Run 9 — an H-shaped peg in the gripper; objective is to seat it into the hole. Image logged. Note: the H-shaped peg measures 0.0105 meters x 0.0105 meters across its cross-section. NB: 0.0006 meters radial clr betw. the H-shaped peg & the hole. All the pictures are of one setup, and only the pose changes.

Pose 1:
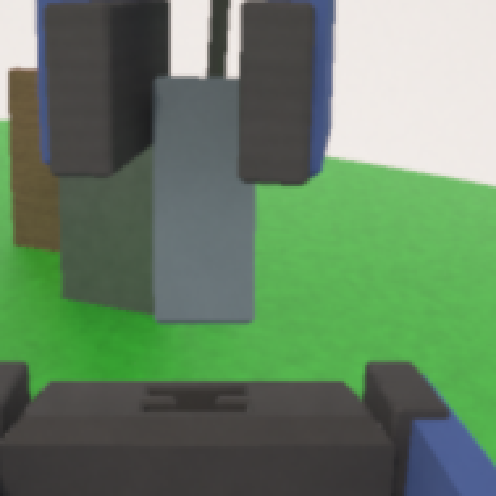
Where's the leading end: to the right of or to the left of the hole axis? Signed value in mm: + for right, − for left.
0.8
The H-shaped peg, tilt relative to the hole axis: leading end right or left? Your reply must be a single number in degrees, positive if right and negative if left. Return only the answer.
0
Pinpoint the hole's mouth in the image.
(196, 397)

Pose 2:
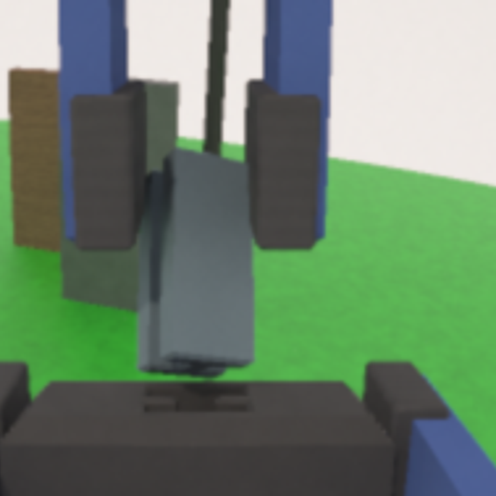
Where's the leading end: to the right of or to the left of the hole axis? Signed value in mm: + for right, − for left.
-0.2
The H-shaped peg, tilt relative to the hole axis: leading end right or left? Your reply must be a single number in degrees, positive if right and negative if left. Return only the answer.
0
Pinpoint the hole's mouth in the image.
(196, 397)

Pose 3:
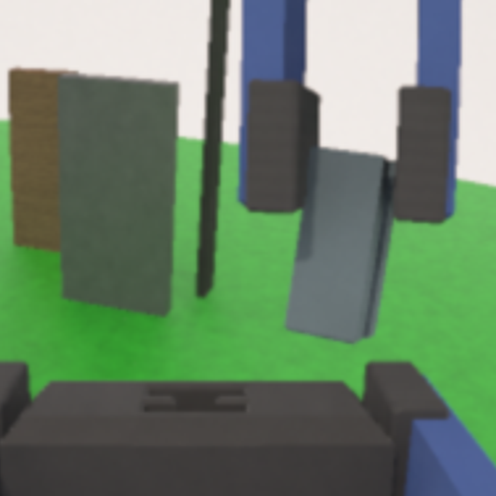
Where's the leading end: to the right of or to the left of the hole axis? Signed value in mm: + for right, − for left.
17.0
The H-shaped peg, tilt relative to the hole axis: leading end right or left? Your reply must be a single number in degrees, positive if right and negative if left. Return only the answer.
-7
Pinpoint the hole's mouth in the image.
(196, 397)

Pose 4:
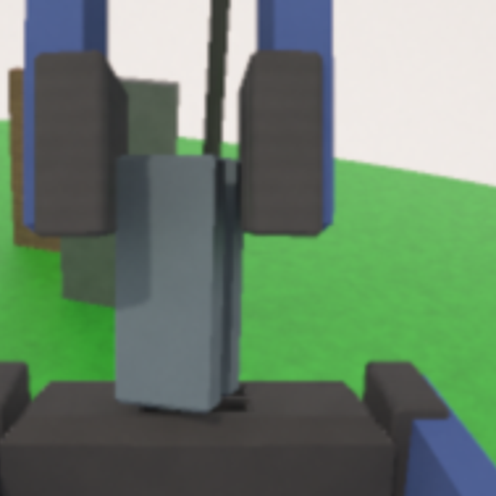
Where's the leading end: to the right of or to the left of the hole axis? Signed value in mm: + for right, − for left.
-1.9
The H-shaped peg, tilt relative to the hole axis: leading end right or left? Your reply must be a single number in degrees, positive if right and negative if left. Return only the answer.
-1
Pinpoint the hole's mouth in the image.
(196, 397)

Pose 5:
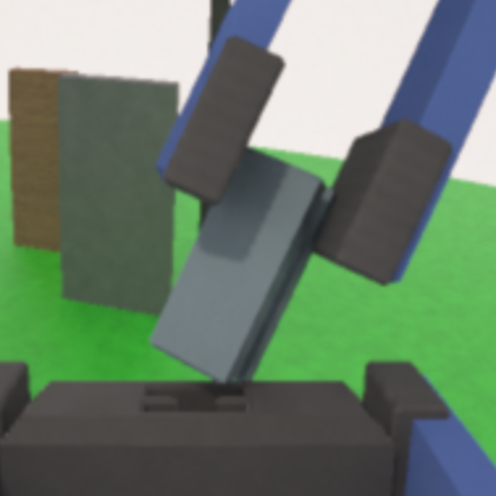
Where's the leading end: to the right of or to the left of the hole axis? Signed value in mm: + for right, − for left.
0.5
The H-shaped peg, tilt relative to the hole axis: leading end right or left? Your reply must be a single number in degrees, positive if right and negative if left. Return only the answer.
-25
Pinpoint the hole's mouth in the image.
(196, 397)

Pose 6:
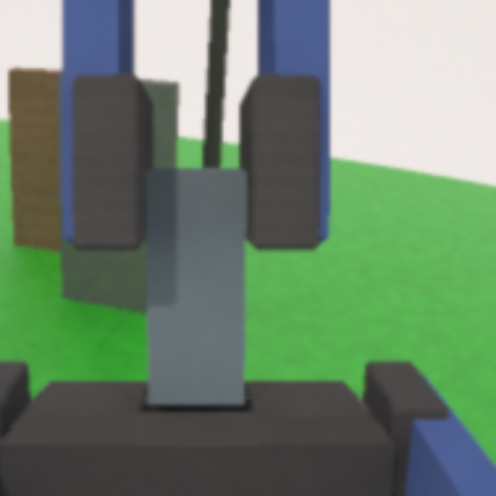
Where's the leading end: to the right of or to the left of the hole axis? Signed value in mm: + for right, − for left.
0.0
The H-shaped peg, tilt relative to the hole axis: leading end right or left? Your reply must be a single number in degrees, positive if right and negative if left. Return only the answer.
0
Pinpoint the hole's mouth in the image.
(196, 397)
